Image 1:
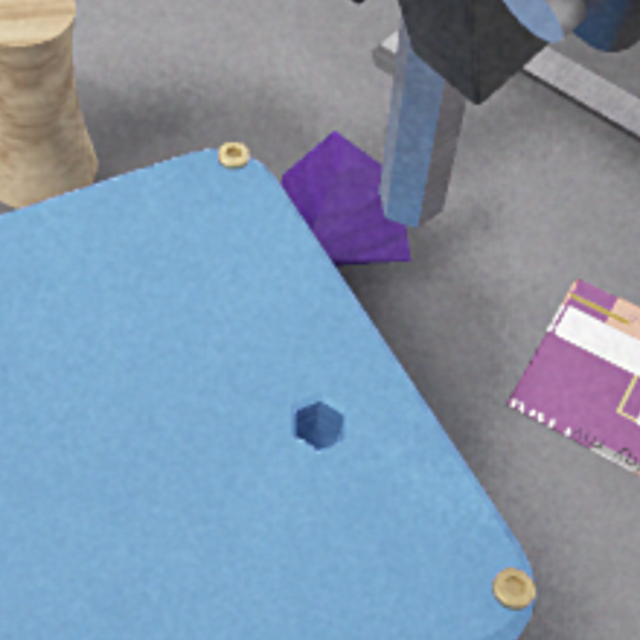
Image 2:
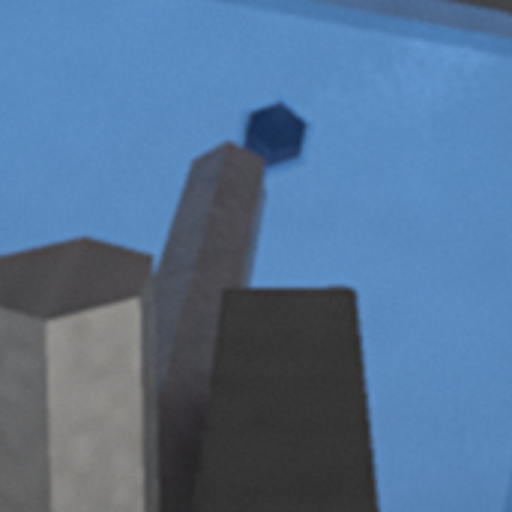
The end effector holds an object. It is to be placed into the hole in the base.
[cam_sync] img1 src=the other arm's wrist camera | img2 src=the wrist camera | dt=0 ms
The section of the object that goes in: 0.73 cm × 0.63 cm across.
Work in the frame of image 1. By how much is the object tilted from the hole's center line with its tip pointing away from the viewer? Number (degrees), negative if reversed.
7

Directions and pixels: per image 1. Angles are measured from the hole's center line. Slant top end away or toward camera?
away

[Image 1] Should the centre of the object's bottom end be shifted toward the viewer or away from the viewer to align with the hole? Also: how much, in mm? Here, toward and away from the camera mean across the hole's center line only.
toward, 5.2 mm

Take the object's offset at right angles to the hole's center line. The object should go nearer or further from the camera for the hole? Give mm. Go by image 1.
Nearer, 5.2 mm.

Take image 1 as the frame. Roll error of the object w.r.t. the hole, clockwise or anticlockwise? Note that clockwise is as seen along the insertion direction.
anticlockwise

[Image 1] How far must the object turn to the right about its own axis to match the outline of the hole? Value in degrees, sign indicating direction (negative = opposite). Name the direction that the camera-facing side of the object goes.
-11

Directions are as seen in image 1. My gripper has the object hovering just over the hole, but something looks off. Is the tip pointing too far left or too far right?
Too far right.

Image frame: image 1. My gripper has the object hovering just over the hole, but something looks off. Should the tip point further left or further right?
Further left.

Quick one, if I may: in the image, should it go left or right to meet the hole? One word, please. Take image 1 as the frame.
left

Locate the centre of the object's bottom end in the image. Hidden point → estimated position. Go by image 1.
(410, 203)

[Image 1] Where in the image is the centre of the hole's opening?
(320, 422)

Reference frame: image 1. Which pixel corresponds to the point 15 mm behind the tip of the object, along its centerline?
(425, 117)

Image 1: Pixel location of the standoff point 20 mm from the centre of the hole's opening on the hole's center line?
(341, 345)

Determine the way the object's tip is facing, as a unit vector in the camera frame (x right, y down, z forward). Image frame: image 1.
[0.10, 0.49, 0.86]

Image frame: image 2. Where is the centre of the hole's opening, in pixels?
(274, 136)

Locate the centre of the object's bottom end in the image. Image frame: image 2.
(229, 178)

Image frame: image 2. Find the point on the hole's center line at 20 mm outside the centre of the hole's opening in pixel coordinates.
(259, 179)

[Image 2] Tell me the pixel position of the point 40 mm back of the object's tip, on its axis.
(162, 448)

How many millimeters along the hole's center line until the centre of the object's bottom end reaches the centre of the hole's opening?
43.2 mm

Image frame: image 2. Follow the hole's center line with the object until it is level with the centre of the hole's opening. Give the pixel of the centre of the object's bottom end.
(270, 84)

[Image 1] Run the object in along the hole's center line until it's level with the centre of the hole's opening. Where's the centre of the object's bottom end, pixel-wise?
(351, 398)

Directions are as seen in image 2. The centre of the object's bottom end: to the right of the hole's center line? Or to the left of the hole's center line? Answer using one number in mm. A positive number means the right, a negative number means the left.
-0.5
